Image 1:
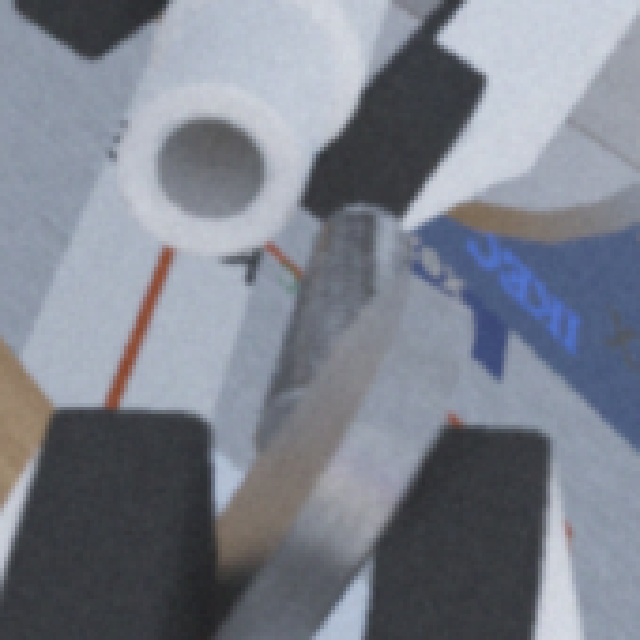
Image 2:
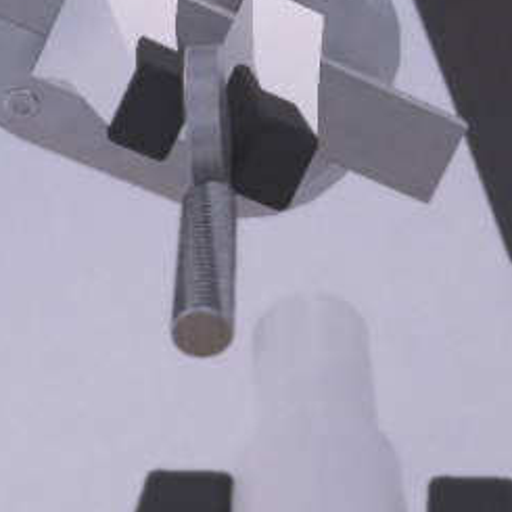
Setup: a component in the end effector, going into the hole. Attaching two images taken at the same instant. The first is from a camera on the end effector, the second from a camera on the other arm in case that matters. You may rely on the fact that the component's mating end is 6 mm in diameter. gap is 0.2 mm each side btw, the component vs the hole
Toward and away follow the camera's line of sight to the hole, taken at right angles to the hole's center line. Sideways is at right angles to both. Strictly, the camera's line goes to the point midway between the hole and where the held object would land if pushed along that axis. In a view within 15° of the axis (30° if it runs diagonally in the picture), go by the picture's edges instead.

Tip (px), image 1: (363,250)
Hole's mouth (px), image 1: (208,173)
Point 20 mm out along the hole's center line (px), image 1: (143,319)
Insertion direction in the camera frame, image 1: [0.00, -0.27, 0.96]
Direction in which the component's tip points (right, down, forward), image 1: [0.00, -0.27, 0.96]
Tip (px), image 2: (202,334)
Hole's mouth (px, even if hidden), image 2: (310,336)
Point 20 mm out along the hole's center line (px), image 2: (304,221)
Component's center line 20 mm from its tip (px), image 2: (208,219)
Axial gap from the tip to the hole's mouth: 0.2 mm
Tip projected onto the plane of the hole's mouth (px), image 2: (202,335)
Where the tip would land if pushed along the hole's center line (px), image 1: (363,249)

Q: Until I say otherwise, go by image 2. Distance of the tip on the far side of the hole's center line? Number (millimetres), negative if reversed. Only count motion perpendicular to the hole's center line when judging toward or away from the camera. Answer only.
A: -0.2

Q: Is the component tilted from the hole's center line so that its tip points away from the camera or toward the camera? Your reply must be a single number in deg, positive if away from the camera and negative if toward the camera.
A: 0

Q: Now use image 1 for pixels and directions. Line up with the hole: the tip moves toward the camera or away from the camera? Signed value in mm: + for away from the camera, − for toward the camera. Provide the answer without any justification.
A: -1.4
